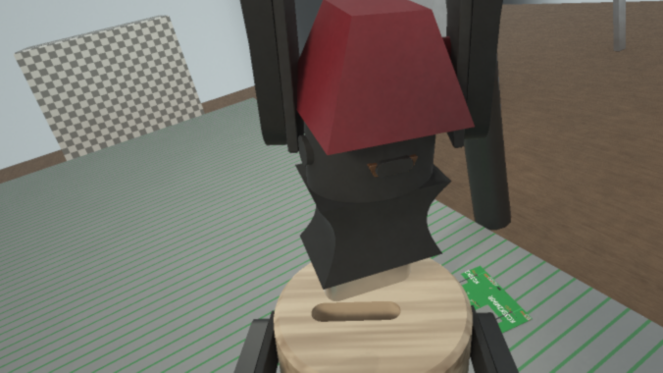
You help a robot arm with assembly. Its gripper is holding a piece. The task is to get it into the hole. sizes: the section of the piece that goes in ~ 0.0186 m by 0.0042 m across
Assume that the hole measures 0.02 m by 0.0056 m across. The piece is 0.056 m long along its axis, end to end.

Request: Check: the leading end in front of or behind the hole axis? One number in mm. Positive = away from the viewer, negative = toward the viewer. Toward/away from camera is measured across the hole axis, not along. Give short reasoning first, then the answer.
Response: Leading end at (368, 283), hole at (355, 311)
Gap along the axis ≈ 12.0 mm
Pushed straight in, it lands at (370, 328)
Its miss has a component of 17.8 px toward the viewer
Scale that way ≈ 3.53 px/mm
Offset = 17.8 / 3.53 = 5.0 mm
Final answer: -5.0
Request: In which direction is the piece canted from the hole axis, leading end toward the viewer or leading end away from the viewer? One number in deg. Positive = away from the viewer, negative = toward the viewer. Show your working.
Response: Leading end at (368, 283)
50 mm back along its center line: (374, 42)
If it were straight, that would be at (360, 36)
The difference has a component of 5.4 px toward the viewer
At about 1.27 px/mm, that's 5.4 / 1.27 = 4.3 mm
Its tail end leans asin(4.3 / 50) = 5° that way, so its leading end points away from the viewer
Final answer: 5
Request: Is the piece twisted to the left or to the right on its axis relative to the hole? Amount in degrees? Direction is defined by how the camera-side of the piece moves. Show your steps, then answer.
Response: Across its leading end, its midline runs from (328, 296) to (406, 272)
Matched to the hole, that would run from (325, 283) to (411, 284)
So it's rolled about 22° to the right
Final answer: Right, 22°
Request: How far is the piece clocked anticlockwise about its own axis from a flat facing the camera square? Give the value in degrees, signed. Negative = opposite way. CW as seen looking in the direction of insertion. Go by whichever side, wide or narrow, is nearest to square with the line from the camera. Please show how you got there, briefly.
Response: Across its leading end, its midline runs from (328, 296) to (406, 272)
Square to the camera, that would run from (326, 282) to (411, 285)
So it's rolled about 24° anticlockwise
Final answer: 24
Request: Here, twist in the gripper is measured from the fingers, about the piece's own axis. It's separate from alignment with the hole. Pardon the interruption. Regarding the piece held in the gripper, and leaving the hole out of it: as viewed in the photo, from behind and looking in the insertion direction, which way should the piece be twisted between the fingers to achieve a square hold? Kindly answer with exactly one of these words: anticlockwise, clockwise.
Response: clockwise
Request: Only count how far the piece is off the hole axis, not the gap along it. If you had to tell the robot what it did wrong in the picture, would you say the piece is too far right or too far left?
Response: I'd say it's too far right.
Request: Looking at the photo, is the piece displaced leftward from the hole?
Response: No
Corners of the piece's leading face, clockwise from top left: (324, 289), (402, 265), (411, 278), (331, 303)
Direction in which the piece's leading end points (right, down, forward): [-0.01, 0.89, 0.46]
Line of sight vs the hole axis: 46°
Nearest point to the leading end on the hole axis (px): (353, 268)
